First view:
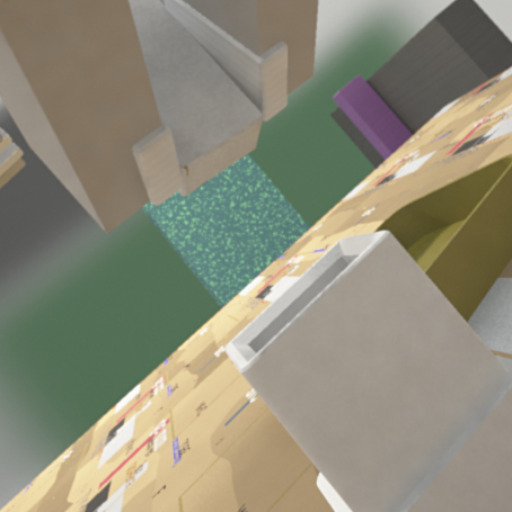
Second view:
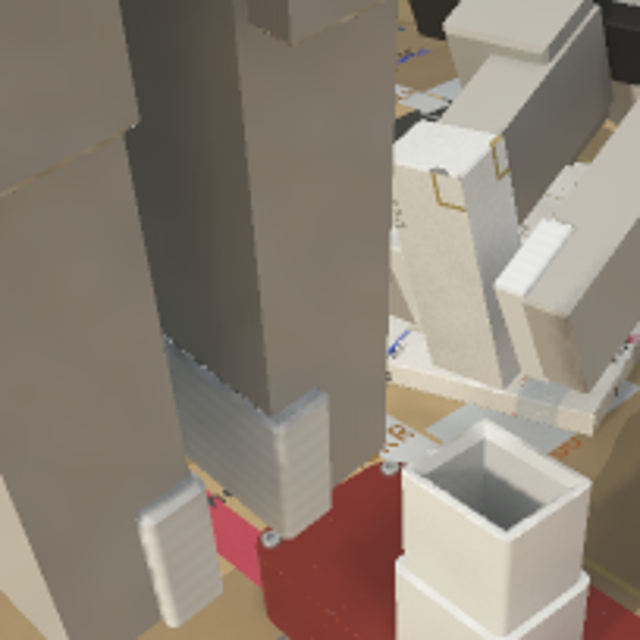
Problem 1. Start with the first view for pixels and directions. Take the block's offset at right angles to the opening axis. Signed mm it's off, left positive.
-4 mm
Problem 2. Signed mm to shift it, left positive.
4 mm
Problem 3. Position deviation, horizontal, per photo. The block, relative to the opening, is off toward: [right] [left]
Right
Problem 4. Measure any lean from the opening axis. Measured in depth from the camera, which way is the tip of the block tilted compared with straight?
Toward the camera
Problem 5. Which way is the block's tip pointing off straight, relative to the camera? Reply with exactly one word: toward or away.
toward
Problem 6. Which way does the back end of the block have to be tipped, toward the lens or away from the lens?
Toward the lens
